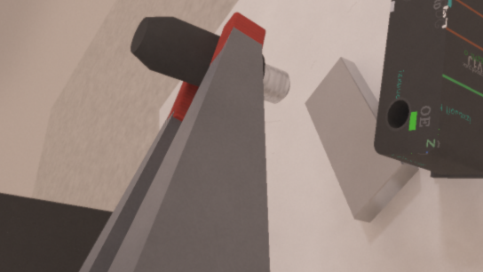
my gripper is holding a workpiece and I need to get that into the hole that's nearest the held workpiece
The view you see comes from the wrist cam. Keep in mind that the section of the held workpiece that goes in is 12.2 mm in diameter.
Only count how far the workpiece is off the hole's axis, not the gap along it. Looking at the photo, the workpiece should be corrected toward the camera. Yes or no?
No

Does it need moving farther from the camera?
Yes.

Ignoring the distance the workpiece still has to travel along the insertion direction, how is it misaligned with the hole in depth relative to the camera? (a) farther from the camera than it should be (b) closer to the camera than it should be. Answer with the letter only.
b

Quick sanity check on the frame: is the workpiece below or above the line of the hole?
Below
